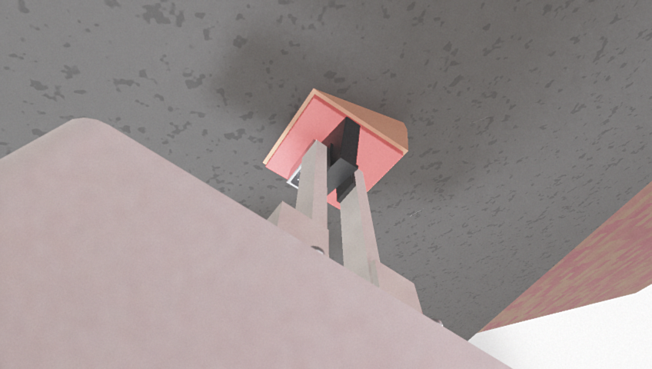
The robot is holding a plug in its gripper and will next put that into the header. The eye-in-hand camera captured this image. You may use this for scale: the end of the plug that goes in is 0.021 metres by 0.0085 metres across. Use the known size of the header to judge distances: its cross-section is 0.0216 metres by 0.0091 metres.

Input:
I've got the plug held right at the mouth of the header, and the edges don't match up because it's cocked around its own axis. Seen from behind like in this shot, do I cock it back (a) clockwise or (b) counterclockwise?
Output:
b
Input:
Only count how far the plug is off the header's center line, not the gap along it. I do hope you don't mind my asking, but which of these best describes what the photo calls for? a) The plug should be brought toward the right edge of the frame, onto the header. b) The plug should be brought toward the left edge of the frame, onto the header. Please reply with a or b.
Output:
b
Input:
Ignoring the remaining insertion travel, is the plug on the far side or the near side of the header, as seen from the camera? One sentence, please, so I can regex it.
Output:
It is on the near side.
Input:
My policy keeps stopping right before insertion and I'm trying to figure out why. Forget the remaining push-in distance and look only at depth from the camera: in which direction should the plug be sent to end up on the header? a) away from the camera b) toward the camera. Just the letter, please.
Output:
a
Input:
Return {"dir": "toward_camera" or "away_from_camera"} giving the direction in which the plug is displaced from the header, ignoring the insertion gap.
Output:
{"dir": "toward_camera"}
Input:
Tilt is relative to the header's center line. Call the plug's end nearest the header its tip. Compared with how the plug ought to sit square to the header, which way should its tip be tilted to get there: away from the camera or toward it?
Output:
Away from the camera
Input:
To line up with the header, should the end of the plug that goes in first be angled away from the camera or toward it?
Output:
away
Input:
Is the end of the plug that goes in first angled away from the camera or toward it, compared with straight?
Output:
toward
